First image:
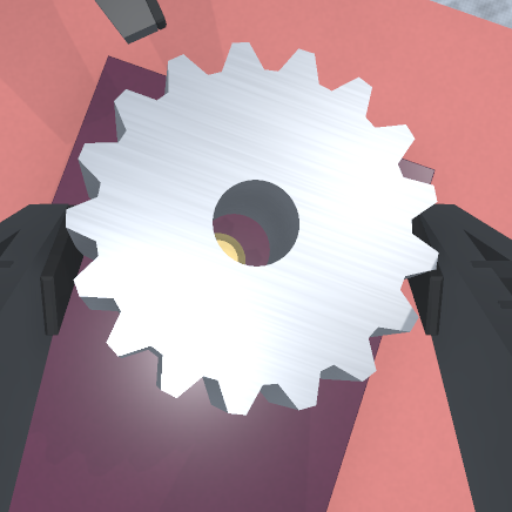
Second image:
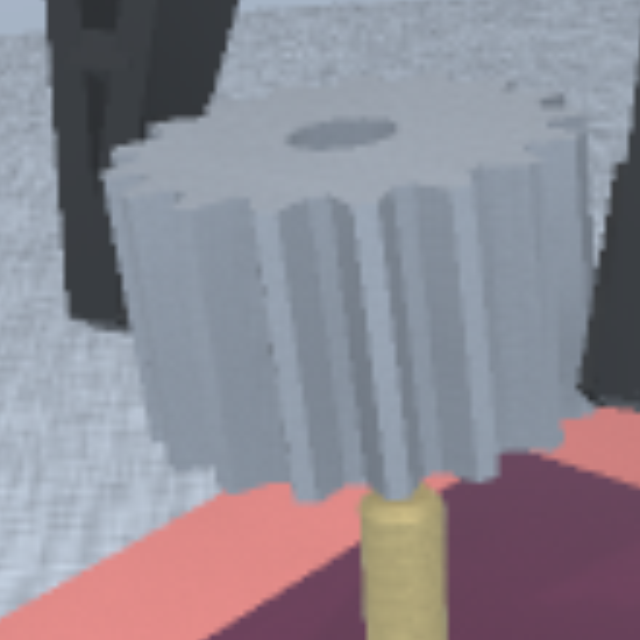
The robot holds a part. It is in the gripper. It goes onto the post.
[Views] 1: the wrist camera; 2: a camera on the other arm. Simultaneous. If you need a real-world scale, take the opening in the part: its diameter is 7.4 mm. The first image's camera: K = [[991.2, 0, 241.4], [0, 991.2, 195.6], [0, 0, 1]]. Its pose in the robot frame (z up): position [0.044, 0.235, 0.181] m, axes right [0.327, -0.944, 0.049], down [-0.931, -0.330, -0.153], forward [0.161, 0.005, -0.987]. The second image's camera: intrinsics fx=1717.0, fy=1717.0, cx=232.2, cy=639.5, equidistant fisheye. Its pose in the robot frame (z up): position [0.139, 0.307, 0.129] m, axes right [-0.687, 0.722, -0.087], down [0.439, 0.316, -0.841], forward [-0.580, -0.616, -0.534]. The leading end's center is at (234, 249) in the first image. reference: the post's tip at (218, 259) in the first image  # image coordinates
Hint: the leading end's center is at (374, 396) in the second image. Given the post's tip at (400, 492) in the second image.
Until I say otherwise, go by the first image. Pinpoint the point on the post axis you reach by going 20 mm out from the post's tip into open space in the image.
(223, 239)

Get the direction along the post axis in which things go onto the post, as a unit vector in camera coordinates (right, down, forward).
[-0.05, 0.15, 0.99]

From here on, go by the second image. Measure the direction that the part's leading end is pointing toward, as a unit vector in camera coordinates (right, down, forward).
[0.14, 0.84, 0.52]

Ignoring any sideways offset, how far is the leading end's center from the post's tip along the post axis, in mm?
7.7 mm

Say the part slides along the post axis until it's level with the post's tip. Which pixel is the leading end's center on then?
(379, 492)

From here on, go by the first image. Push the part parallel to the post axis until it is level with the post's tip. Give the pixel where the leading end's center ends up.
(231, 256)

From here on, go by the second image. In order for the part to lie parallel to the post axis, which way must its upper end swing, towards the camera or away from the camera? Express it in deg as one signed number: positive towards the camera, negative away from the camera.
0.3
